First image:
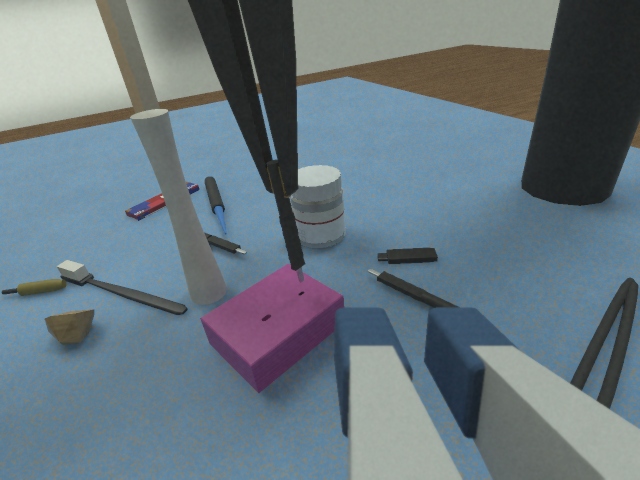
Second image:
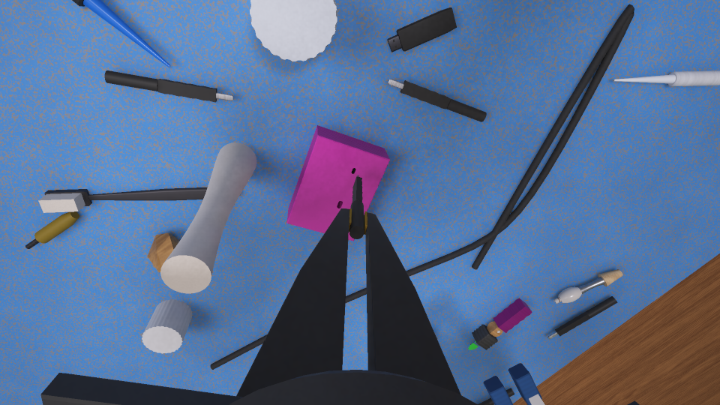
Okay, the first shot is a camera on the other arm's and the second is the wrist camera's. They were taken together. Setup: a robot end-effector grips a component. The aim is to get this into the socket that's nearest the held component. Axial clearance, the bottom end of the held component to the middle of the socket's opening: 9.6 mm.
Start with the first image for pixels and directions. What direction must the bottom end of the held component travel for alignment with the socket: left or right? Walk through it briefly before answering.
Tip at (301, 281), socket at (301, 293)
Gap along the axis ≈ 9.6 mm
Pushed straight in, it lands at (303, 293)
Its miss has a component of 2.2 px right
Scale that way ≈ 1.71 px/mm
Offset = 2.2 / 1.71 = 1.3 mm
So: Left
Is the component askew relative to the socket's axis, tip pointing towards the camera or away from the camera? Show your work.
If it were straight, the component would be seen about 51° from end-on
It's seen about 57° from end-on
Its back end leans 57 - 51 = 6° away from the camera, so its tip points towards the camera
So: Towards
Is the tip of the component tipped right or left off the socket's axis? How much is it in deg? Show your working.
Tip at (301, 281)
50 mm back along its center line: (282, 200)
If it were straight, that would be at (290, 203)
The difference has a component of 7.3 px left
At about 2.0 px/mm, that's 7.3 / 2.0 = 3.6 mm
Its back end leans asin(3.6 / 50) = 4° that way, so its tip points right
So: Right, 4 degrees
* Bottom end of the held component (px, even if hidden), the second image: (357, 176)
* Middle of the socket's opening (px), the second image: (353, 170)
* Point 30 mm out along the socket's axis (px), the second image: (358, 191)
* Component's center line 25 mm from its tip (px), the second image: (357, 192)
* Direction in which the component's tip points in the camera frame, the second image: [0.00, -0.43, 0.90]
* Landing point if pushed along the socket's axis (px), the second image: (355, 170)
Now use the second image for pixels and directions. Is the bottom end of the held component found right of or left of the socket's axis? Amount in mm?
Right, 1.5 mm
